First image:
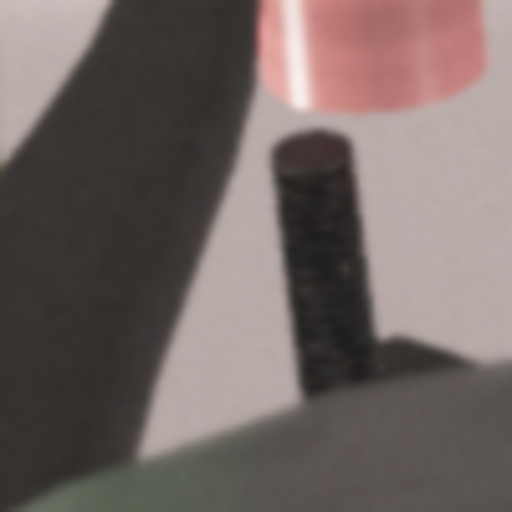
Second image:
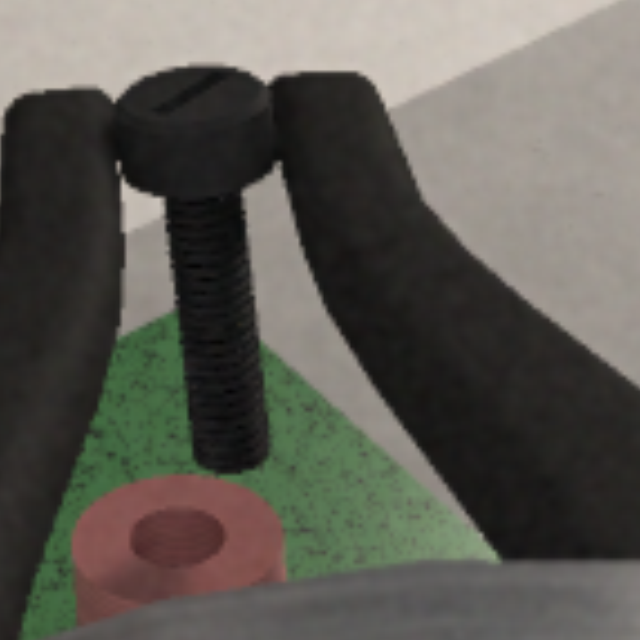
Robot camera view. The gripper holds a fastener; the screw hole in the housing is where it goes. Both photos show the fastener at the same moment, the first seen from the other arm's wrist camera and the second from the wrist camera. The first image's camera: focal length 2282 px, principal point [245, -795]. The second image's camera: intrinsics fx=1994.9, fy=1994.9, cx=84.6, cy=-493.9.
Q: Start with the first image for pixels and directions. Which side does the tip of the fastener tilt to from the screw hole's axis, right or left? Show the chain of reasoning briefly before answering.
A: Tip at [310, 148]
10 mm back along its center line: [332, 318]
If it were straight, that would be at [326, 322]
The difference has a component of 5.9 px right
At about 17.65 px/mm, that's 5.9 / 17.65 = 0.3 mm
Its rear end leans asin(0.3 / 10) = 2° that way, so its tip points left
Final answer: Left
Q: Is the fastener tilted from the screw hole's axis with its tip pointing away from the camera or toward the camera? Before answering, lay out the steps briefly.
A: Tip at [310, 148]
10 mm back along its center line: [332, 318]
If it were straight, that would be at [326, 322]
The difference has a component of 3.4 px away from the camera
At about 9.07 px/mm, that's 3.4 / 9.07 = 0.4 mm
Its rear end leans asin(0.4 / 10) = 2° that way, so its tip points toward the camera
Final answer: Toward
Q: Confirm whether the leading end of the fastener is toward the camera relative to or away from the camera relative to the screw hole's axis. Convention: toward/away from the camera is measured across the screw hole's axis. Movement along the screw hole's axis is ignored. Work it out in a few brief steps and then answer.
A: The first image: tip at [310, 148], screw hole at [375, 65]
The second image: tip at [232, 452], screw hole at [177, 536]
Let g be the gap along the axis, d the offset away from the first image's camera, and s the offset to the right in the first image
s ≈ -4.1 mm
In the first image it looks 4.1 mm out along the axis: 0.93 g - 0.38 d - 0.01 s = 4.1
In the second image it looks 3.7 mm across the axis (right is positive): -0.77 d - 0.63 s = 3.7
Solving: g = 3.8 mm, d = -1.5 mm
Final answer: Toward
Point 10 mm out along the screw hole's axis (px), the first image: [391, 238]
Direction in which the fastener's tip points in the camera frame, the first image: [-0.12, -0.99, -0.06]
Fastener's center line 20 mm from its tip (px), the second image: [196, 140]
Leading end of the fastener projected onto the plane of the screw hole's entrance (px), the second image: [235, 510]
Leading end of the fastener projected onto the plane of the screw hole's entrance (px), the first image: [305, 82]
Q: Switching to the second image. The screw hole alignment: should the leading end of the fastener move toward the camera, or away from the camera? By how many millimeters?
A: Toward, 2.3 mm
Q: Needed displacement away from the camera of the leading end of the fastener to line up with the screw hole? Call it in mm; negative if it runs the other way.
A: -2.3
